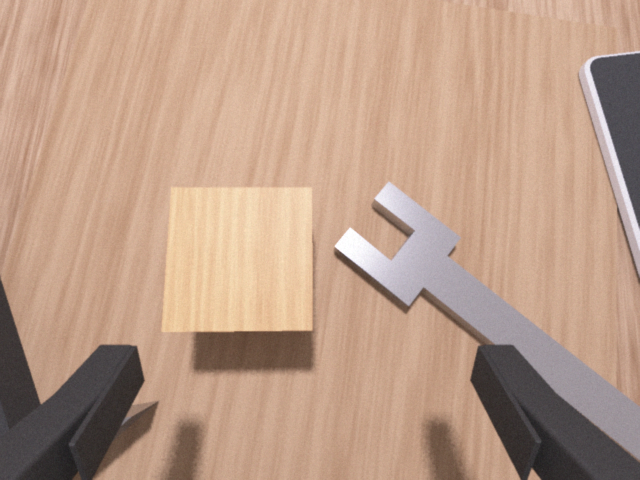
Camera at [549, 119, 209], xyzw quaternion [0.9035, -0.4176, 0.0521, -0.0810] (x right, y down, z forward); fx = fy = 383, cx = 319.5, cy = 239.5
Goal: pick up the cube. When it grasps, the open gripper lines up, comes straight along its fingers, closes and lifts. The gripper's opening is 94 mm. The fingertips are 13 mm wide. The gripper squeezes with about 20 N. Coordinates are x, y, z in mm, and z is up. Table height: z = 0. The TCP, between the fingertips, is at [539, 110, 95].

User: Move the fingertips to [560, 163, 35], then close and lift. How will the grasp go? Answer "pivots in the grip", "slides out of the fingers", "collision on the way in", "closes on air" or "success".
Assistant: success

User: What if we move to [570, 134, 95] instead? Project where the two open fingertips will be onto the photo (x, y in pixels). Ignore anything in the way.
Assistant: [158, 224] and [468, 226]

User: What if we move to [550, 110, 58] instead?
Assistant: [205, 326] and [450, 326]

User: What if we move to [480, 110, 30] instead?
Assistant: [108, 453] and [330, 452]
